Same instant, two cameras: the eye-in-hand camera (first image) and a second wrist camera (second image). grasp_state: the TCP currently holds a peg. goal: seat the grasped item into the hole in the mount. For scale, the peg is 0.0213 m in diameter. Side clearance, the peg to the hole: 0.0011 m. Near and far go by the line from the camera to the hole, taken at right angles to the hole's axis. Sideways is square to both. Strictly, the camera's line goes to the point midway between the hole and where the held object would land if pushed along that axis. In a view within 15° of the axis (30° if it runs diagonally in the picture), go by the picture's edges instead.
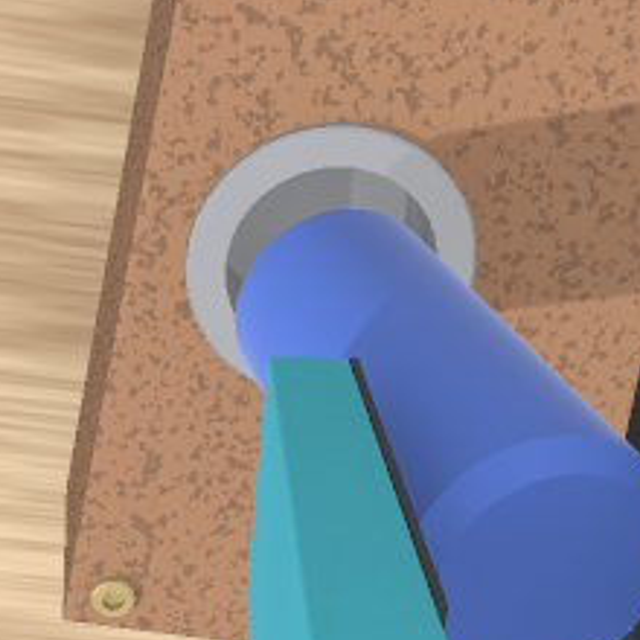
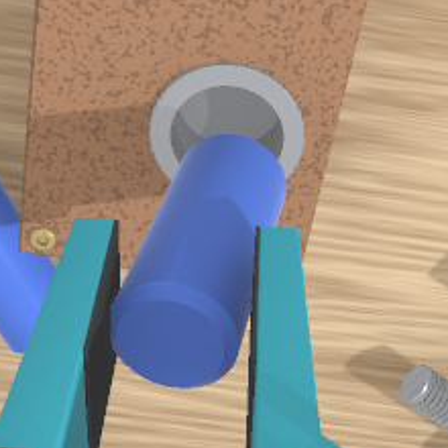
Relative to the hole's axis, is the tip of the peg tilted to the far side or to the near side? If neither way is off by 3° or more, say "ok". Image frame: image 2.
ok
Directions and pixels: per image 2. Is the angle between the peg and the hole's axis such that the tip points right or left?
Right
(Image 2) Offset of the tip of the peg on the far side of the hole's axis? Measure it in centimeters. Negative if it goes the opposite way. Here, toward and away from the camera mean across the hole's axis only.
0.2
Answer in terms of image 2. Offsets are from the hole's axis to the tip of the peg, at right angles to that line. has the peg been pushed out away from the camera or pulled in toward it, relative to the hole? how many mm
pushed out away from the camera, 2 mm
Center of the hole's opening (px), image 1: (331, 269)
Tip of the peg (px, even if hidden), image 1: (331, 302)
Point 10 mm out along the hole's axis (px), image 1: (344, 305)
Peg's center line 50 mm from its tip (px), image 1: (537, 563)
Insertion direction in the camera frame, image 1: [-0.02, -0.47, 0.88]
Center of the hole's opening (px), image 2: (227, 137)
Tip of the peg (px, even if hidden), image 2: (234, 177)
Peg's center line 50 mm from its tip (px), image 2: (173, 335)
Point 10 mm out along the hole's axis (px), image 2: (225, 161)
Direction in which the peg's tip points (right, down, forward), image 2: [0.15, -0.55, 0.82]
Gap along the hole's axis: 1.3 cm
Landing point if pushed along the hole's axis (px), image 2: (236, 145)
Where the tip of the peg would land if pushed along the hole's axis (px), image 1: (314, 254)
